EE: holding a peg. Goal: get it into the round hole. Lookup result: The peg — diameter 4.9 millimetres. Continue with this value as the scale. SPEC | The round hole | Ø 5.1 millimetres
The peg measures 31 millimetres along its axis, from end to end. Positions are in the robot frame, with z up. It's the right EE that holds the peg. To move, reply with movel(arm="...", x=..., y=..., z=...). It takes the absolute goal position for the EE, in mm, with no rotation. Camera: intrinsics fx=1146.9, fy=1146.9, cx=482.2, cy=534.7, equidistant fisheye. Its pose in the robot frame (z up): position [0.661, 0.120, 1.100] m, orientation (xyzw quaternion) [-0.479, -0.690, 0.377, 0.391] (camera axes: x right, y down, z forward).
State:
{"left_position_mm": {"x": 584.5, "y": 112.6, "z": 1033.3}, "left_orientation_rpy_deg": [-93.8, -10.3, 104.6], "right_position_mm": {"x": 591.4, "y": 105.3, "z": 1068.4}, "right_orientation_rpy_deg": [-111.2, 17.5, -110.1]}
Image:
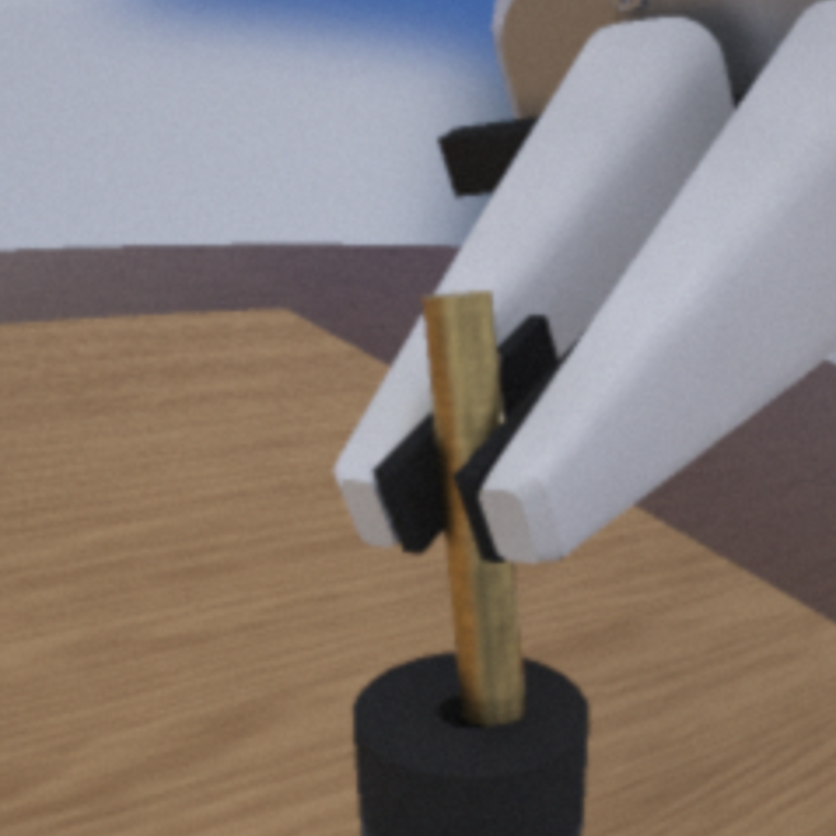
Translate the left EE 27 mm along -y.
movel(arm="left", x=584.5, y=85.6, z=1033.3)
